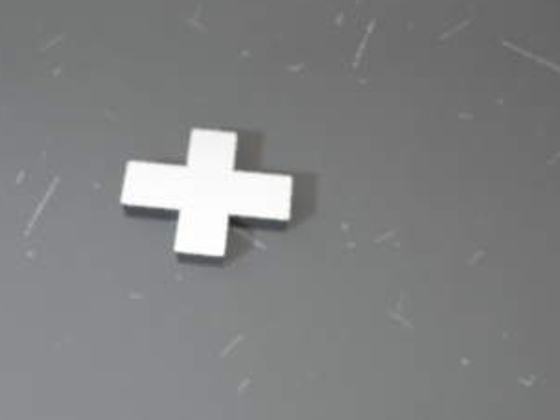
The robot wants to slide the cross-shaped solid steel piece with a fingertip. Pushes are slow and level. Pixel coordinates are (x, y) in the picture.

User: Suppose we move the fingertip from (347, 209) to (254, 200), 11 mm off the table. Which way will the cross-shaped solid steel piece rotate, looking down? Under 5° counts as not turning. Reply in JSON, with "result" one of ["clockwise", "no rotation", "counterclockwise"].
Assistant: {"result": "no rotation"}
